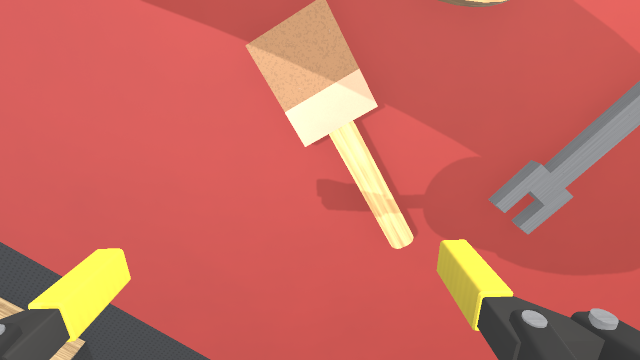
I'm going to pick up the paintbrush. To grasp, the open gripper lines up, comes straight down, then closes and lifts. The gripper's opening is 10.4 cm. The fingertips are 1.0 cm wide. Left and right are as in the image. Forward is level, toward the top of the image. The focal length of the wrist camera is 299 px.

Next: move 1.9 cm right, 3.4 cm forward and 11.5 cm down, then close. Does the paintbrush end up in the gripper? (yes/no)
yes

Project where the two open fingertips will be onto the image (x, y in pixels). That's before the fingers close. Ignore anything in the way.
(249, 116) and (406, 112)

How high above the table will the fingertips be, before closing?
0.7 cm

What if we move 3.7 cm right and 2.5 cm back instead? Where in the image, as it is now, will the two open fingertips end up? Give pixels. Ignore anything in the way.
(244, 321) and (528, 314)

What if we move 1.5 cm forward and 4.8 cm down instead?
(181, 176) and (403, 171)

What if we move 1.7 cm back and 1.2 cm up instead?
(116, 331) and (445, 323)
